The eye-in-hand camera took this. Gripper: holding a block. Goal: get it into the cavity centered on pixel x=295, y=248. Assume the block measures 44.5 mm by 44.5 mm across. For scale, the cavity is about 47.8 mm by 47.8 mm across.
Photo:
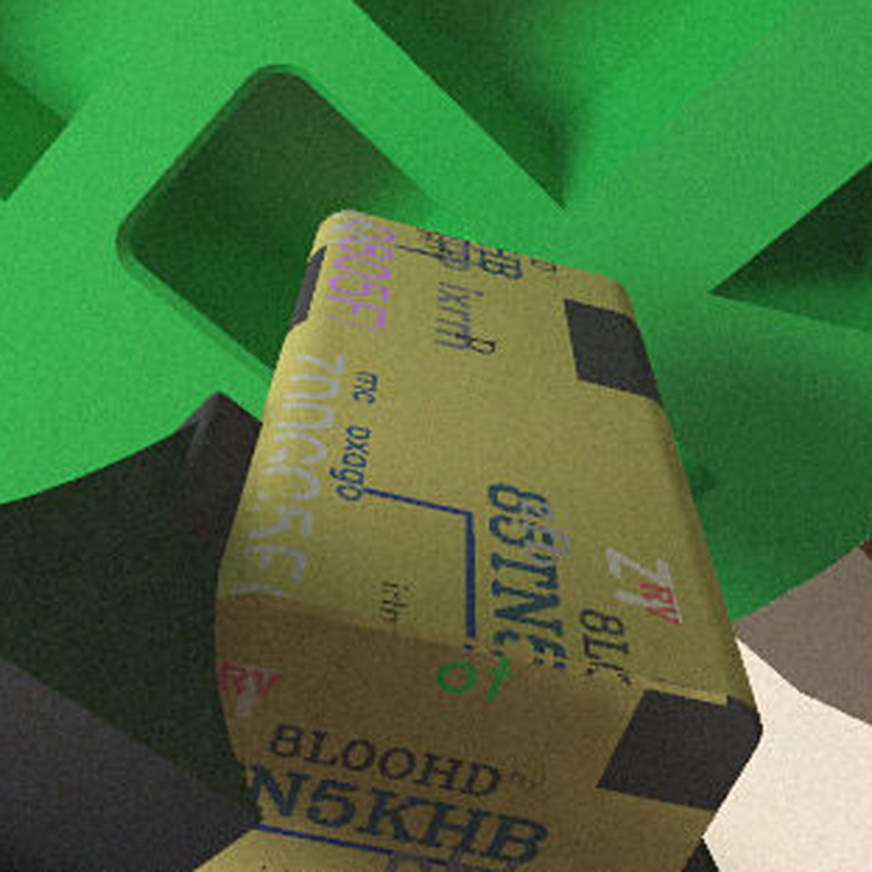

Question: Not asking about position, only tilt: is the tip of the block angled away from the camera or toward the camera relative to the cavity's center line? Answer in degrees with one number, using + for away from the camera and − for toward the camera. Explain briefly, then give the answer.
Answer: If it were straight, the block would be seen about 30° from end-on
It's seen about 30° from end-on
Its tail end leans 30 - 30 = 0°
Answer: 0
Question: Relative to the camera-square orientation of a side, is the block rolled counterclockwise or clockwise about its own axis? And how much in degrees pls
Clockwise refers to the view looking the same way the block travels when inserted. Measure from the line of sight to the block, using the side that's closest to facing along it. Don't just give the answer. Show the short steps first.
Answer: Across its tip, its midline runs from [296, 344] to [582, 415]
Square to the camera, that would run from [293, 375] to [590, 385]
So it's rolled about 14° clockwise
Answer: Clockwise, 14°
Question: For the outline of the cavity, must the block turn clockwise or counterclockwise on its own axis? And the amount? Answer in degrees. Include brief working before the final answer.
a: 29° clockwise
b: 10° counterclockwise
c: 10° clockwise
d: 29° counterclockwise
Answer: Across its tip, its midline runs from [296, 344] to [582, 415]
Matched to the cavity, that would run from [330, 284] to [542, 467]
So it's rolled about 29° counterclockwise
Answer: a
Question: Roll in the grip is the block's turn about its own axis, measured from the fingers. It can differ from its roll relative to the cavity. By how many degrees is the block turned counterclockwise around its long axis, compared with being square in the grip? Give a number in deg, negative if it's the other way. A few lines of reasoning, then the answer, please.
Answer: Across its tip, its midline runs from [296, 344] to [582, 415]
Square in the fingers, that would run from [330, 284] to [542, 467]
So it's rolled about 29° counterclockwise
Answer: 29
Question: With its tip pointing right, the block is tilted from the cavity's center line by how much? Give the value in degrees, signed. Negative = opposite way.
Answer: 0
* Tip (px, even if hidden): [441, 380]
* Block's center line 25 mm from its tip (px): [438, 478]
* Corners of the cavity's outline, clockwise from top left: [279, 60], [479, 247], [308, 406], [112, 248]
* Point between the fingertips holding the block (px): [436, 615]
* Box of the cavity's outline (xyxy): [112, 60, 479, 406]
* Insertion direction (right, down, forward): [0.03, -0.51, 0.86]
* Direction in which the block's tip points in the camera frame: [0.03, -0.51, 0.86]
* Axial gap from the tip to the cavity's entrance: 46.7 mm
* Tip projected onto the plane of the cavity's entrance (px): [446, 254]
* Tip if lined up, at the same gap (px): [252, 372]
